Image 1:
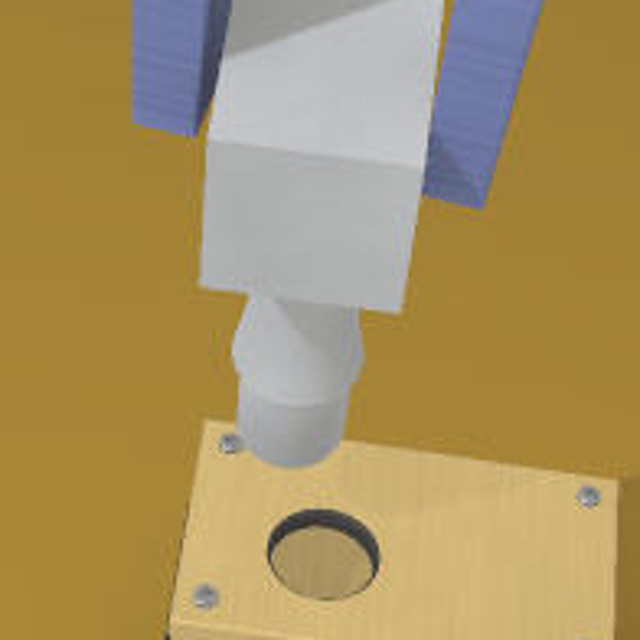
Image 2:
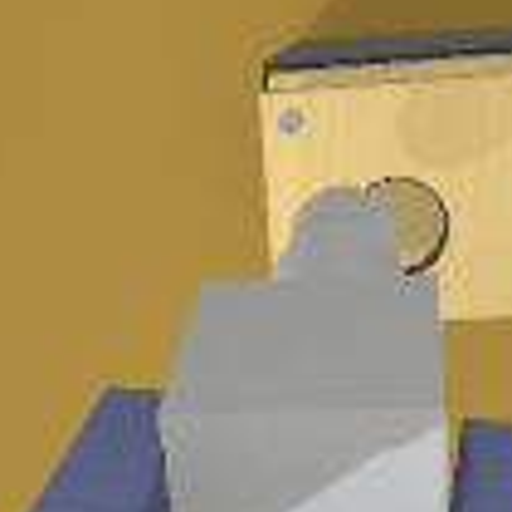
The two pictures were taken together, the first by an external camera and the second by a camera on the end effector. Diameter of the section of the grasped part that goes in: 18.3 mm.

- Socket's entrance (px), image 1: (323, 553)
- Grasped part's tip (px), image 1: (290, 425)
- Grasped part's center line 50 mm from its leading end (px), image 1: (309, 244)
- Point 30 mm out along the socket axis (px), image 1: (343, 446)
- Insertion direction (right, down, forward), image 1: [-0.12, 0.66, 0.74]
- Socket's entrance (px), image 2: (396, 229)
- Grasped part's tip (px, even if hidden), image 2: (344, 235)
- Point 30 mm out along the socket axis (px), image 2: (399, 277)
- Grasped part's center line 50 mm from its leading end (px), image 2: (328, 372)
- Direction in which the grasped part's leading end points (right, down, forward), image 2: [0.14, -0.54, 0.83]
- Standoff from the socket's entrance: 25.4 mm
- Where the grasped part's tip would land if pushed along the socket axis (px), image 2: (346, 198)
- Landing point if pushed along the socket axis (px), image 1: (275, 517)
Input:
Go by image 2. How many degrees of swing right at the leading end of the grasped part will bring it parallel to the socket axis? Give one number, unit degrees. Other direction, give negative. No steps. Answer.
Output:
-1
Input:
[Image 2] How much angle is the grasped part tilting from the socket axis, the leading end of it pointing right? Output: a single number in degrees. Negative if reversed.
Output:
1
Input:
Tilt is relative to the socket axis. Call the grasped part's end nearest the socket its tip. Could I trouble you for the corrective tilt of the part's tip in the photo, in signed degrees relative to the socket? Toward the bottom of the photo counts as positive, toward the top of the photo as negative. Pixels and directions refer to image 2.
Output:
+6°
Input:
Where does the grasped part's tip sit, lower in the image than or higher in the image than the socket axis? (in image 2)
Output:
Higher
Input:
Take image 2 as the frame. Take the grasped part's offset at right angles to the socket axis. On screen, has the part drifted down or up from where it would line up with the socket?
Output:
Up
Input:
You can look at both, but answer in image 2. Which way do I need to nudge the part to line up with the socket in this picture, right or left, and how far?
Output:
Right, 9.8 mm
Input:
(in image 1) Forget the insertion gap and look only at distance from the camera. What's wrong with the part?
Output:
Too far from the camera.
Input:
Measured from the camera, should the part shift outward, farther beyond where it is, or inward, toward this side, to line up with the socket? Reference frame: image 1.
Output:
Inward
